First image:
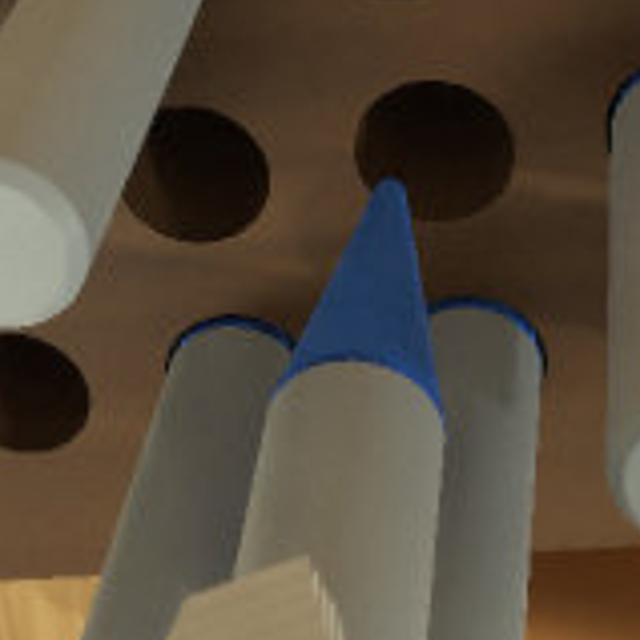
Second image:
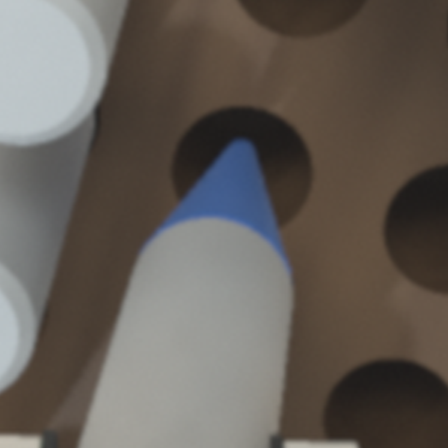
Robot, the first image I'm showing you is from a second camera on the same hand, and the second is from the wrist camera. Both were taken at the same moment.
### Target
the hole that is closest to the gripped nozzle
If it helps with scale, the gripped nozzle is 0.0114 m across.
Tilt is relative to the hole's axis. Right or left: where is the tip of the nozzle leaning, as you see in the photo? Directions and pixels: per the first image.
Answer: left
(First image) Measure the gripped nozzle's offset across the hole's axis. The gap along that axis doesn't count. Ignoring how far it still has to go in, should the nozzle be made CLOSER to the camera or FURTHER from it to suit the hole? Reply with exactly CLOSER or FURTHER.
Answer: CLOSER
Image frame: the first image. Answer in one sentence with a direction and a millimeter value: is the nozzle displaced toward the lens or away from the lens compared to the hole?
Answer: It is displaced 1.8 mm away from the lens.
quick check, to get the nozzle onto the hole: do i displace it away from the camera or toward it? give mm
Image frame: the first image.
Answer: toward the camera, 1.8 mm
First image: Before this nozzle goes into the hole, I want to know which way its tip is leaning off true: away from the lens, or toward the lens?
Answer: Toward the lens
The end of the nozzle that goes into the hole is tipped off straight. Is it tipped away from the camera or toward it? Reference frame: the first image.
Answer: toward
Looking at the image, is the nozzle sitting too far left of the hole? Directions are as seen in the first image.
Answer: Yes
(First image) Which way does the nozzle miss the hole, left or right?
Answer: left
